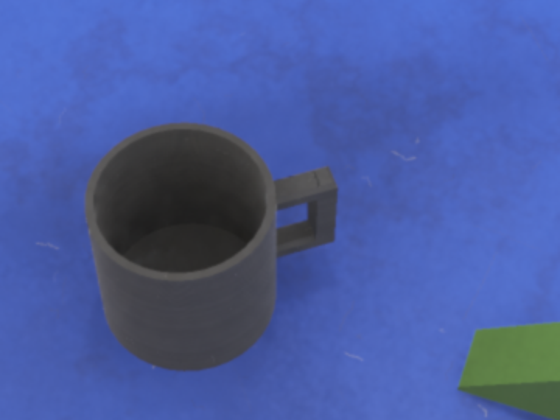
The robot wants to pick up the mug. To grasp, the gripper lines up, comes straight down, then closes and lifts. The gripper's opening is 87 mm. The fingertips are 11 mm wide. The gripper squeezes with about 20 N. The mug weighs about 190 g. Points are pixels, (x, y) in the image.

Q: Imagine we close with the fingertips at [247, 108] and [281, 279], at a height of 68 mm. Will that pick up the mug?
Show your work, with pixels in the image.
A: Way in: clear.
The fingers overlap it by 8 mm from their tips.
They meet a corner or a slope.
That's too steep for friction to hold.
Answer: No.
